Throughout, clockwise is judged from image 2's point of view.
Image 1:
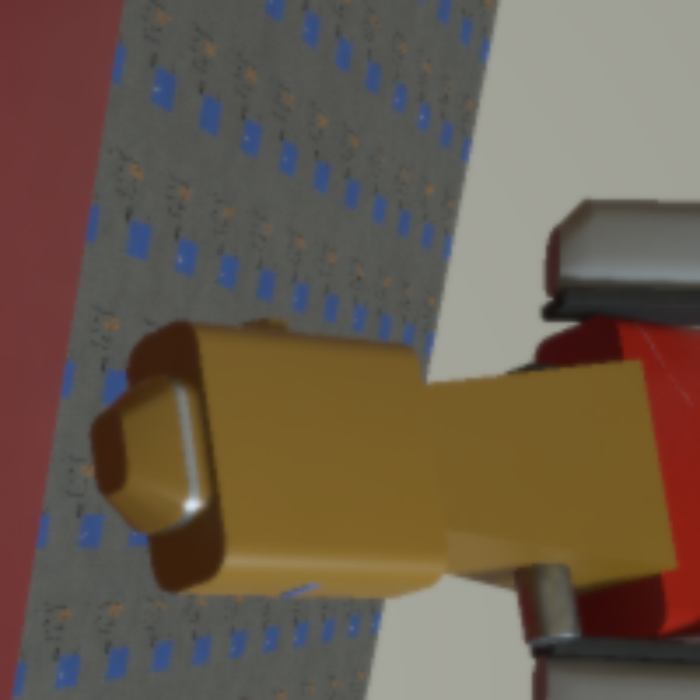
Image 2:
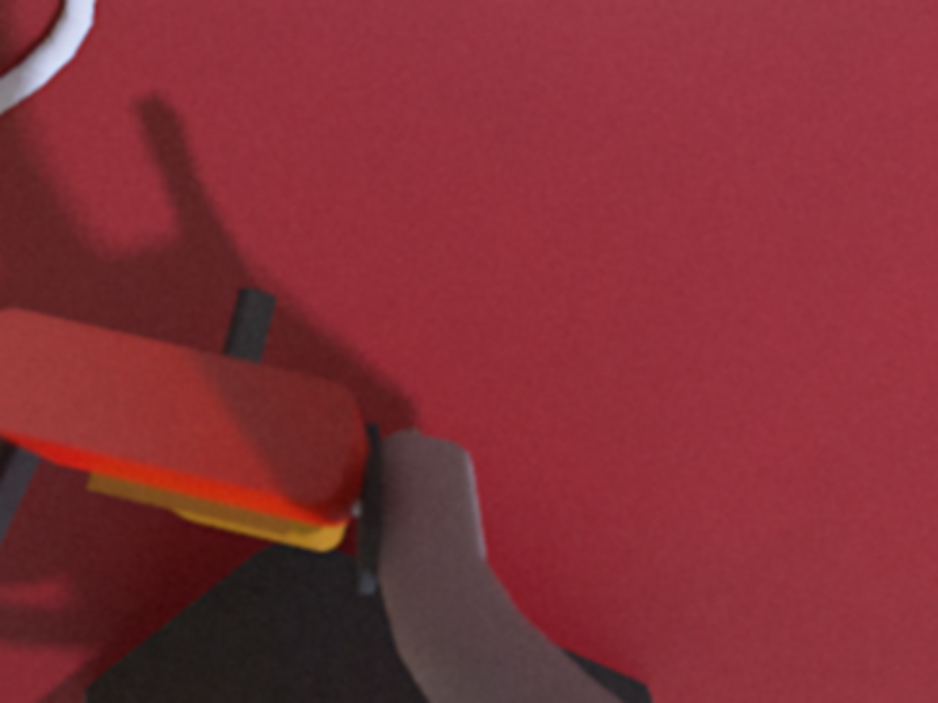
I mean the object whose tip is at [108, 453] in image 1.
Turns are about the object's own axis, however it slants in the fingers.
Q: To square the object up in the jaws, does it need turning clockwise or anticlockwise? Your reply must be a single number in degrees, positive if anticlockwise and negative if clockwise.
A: 8
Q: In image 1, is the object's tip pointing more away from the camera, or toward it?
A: Toward
